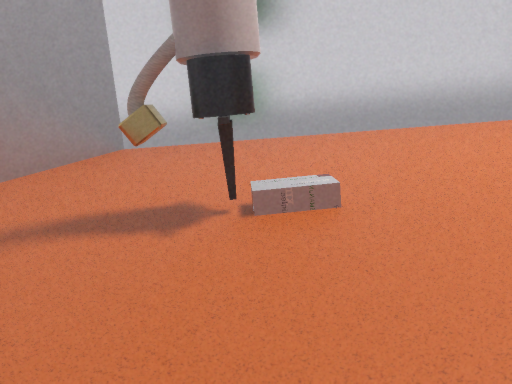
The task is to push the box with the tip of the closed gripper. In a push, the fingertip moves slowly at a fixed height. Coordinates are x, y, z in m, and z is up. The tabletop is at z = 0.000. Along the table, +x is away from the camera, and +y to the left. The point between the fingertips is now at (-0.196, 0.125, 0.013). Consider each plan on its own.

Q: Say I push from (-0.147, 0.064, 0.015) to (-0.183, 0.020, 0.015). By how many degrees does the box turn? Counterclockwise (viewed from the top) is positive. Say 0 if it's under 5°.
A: -22

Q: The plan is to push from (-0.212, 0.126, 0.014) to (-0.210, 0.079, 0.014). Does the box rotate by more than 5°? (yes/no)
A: yes

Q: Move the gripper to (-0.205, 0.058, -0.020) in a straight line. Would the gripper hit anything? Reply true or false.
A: true

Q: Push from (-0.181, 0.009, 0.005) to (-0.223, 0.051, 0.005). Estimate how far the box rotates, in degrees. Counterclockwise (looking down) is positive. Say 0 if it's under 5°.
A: -28

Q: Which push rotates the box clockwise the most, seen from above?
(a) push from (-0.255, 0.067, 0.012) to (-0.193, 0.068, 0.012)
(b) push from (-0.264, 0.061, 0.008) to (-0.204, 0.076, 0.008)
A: (b)

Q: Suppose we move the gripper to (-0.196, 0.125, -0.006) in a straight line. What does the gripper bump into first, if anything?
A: The table

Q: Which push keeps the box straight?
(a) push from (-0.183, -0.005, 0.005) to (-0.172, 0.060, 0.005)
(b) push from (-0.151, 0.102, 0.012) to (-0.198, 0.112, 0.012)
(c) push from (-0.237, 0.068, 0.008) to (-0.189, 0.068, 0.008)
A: (c)

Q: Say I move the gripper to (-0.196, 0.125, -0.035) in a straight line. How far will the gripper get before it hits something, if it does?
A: About 0.013 m
